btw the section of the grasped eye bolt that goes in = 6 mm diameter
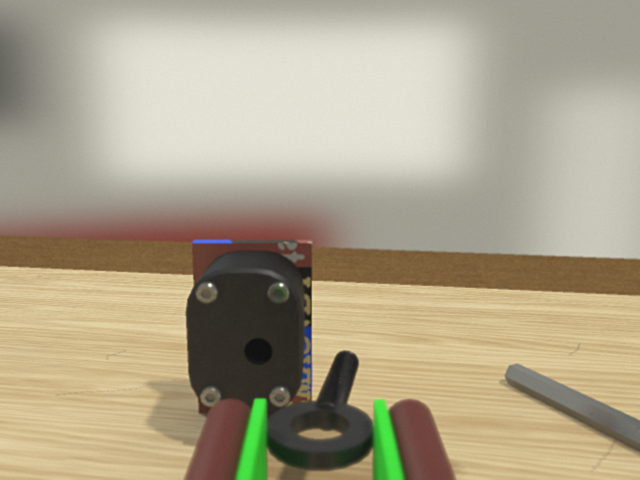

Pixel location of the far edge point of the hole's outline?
(257, 364)
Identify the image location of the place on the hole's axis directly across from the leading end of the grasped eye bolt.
(256, 360)
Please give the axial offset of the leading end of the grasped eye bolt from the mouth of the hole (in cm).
0.55
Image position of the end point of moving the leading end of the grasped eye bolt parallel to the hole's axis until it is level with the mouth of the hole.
(345, 352)
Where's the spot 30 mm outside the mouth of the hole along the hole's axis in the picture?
(243, 409)
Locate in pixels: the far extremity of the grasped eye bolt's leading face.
(345, 373)
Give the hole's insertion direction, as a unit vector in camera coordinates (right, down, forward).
[0.00, -0.20, 0.98]
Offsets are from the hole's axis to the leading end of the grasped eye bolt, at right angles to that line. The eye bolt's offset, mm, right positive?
20.8 mm
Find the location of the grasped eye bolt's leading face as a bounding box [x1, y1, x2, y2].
[334, 349, 359, 373]
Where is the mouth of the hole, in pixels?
(258, 351)
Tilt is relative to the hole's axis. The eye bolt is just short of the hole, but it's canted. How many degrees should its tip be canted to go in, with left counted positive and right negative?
+10°
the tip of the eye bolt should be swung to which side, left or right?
left
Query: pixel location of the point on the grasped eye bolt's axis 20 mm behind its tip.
(332, 399)
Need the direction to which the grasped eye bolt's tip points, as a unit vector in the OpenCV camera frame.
[0.18, -0.19, 0.96]
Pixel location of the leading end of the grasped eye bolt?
(346, 361)
